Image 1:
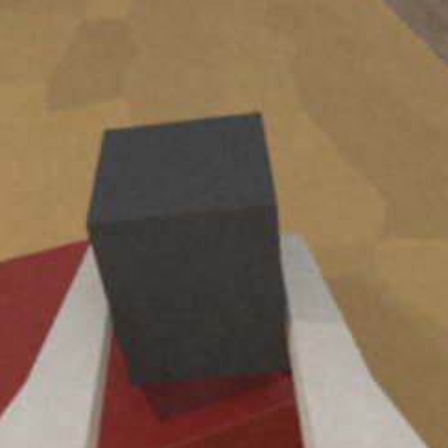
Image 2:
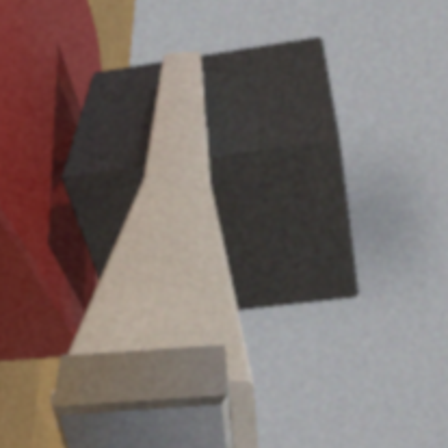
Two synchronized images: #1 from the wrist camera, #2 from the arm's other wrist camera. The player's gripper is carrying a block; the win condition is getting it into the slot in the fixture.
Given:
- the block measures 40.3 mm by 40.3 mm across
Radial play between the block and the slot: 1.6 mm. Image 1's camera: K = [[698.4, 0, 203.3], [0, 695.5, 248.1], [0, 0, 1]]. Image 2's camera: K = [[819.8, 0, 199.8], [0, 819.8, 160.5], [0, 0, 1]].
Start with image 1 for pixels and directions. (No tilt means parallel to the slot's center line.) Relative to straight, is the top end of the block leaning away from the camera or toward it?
It leans 3 degrees toward the camera.
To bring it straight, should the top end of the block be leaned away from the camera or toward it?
Lean it 3 degrees away from the camera.
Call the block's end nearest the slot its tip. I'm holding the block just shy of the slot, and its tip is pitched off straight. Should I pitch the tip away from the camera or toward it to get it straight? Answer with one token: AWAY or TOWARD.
TOWARD
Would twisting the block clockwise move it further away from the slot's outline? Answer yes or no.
Yes
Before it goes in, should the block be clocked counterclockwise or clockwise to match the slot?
counterclockwise
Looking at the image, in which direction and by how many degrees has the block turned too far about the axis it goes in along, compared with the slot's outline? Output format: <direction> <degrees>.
clockwise 25
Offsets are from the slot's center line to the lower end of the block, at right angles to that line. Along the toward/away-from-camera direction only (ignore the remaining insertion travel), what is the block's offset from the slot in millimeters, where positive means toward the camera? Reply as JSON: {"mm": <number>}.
{"mm": 1.2}
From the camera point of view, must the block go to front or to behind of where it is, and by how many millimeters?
To behind, 1.2 mm
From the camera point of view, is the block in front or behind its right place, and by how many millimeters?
In front, 1.2 mm
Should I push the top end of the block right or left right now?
Right
